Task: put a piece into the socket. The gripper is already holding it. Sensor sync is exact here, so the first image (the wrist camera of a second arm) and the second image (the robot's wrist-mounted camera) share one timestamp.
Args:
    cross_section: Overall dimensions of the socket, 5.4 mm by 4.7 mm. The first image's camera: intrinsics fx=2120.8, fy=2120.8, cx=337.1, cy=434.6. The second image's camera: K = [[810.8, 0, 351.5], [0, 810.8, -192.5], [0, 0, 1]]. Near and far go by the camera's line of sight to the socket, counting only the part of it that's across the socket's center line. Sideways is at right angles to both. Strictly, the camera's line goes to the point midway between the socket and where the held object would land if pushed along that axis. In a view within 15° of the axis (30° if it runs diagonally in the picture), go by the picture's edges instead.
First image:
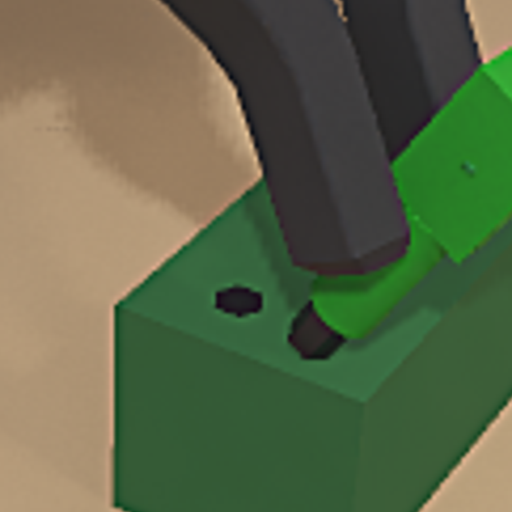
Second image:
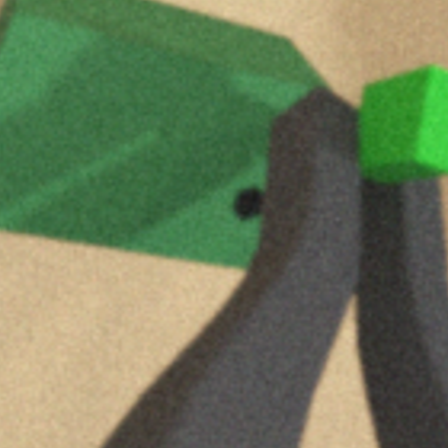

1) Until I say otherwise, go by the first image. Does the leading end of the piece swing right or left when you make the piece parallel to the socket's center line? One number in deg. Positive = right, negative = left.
27
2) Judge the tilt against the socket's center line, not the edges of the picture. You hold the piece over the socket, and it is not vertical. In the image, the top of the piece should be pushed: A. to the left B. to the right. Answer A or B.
A
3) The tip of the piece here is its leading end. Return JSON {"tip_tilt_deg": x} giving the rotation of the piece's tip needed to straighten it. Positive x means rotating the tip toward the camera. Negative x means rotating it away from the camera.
{"tip_tilt_deg": 14}
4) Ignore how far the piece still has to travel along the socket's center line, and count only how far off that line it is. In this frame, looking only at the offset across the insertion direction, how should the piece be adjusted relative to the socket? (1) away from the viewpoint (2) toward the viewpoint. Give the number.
1
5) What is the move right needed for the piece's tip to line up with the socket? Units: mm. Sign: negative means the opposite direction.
-7
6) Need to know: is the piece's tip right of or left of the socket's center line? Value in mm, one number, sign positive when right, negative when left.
7
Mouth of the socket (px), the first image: [239, 301]
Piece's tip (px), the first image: [308, 341]
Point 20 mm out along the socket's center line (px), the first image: [249, 122]
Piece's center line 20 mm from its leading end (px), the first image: [424, 220]
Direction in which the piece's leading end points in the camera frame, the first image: [-0.52, 0.50, 0.69]
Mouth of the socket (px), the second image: [249, 203]
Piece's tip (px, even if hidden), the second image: [299, 148]
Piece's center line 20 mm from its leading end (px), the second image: [367, 133]
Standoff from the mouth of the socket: 1 mm
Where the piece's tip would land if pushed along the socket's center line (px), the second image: [296, 143]
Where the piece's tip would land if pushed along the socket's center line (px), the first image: [307, 352]
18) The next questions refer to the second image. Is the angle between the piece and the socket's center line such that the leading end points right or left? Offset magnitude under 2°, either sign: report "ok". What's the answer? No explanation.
Left
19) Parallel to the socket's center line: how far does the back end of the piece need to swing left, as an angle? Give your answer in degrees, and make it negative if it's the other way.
21
